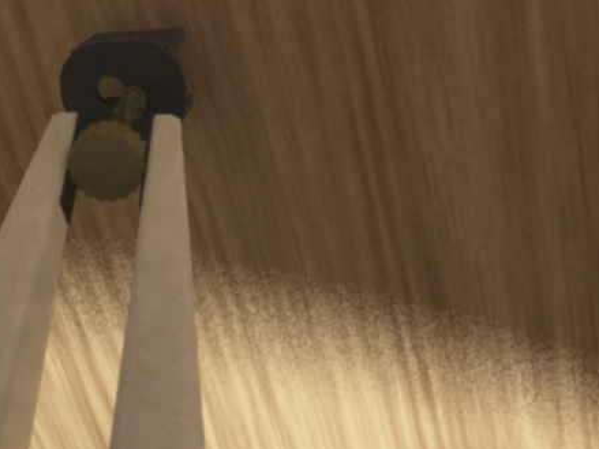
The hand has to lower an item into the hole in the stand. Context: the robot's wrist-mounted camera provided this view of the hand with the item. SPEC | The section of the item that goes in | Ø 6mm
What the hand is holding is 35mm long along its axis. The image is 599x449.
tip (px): (133, 98)
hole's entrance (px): (110, 91)
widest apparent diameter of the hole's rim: 31 px
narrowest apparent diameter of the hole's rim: 28 px
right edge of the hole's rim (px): (125, 92)
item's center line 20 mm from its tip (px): (119, 133)
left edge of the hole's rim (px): (95, 90)
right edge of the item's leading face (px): (145, 98)
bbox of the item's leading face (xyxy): [121, 86, 145, 109]
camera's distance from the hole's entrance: 15.5 cm
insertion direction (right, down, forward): [0.21, -0.36, 0.91]
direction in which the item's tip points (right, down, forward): [0.08, -0.41, 0.91]
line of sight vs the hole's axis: 26 degrees
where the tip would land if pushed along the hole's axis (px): (134, 97)
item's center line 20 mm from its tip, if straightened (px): (106, 128)
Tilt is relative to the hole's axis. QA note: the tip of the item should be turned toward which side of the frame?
Right
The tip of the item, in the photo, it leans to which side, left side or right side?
left
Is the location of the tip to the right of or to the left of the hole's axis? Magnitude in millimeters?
5.7 mm right
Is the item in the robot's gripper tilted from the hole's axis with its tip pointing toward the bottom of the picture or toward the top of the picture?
up
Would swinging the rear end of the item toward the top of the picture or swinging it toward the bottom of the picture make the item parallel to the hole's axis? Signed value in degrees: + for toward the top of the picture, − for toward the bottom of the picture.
3
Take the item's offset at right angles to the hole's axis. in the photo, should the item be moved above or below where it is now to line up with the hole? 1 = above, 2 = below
1
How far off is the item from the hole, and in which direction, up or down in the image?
1.1 mm down
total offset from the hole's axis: 5.8 mm
